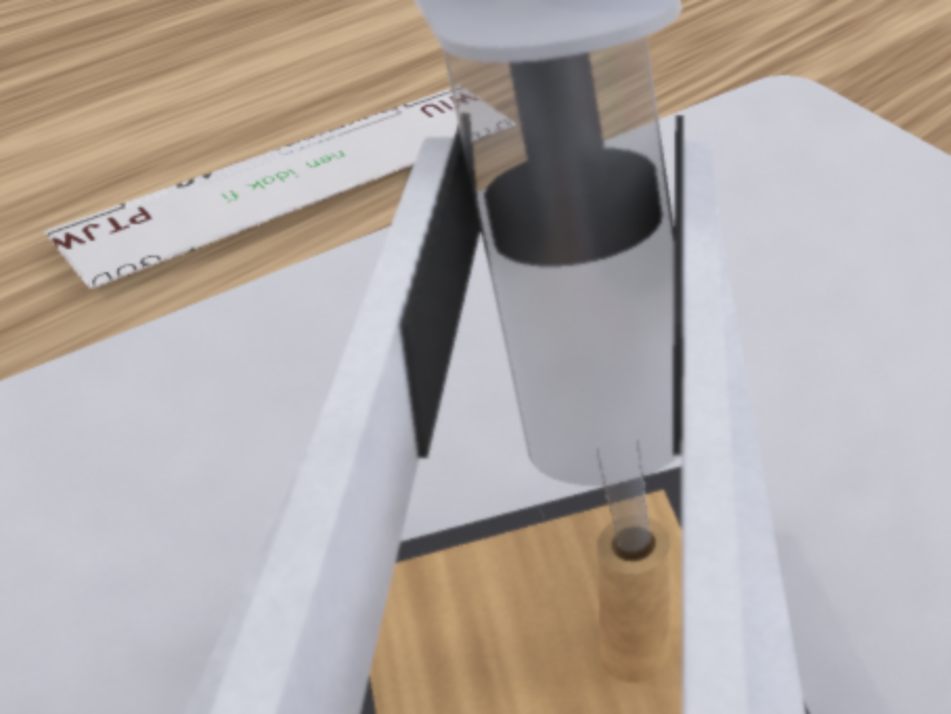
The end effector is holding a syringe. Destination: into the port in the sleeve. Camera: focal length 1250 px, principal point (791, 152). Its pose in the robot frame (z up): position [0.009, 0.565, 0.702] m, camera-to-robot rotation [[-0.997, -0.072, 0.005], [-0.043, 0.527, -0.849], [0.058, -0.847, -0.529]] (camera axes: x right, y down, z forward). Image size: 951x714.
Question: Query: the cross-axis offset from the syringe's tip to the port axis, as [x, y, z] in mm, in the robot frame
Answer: [0.1, 0.0, 0.0]
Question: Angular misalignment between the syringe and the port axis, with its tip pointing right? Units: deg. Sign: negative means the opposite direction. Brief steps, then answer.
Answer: Tip at (634, 540)
50 mm back along its center line: (576, 215)
If it were straight, that would be at (630, 247)
The difference has a component of 54.7 px left
At about 8.49 px/mm, that's 54.7 / 8.49 = 6.4 mm
Its top leans asin(6.4 / 50) = 7° that way, so its tip points right
Answer: +7
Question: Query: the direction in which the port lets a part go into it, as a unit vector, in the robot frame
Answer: [0.00, 0.00, -1.00]
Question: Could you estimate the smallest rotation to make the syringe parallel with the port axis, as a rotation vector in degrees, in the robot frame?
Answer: [-9, -9, 0]
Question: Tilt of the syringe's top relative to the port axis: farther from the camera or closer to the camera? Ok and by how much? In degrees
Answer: farther, 10°
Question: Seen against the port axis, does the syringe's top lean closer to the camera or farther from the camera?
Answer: farther
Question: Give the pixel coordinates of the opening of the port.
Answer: (633, 543)
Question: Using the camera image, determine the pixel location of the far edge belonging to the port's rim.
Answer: (633, 526)
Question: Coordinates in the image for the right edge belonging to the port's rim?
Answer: (655, 542)
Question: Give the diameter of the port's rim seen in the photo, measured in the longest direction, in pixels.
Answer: 45 px
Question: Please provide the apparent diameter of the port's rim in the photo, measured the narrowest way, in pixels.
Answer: 35 px
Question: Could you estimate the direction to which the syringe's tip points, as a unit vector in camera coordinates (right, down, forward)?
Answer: [0.09, 0.92, 0.39]
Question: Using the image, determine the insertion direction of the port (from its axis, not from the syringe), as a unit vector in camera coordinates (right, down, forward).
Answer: [-0.06, 0.85, 0.53]
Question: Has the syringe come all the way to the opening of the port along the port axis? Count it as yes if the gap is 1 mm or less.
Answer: yes
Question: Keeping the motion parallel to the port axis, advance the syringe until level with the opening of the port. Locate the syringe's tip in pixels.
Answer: (634, 543)
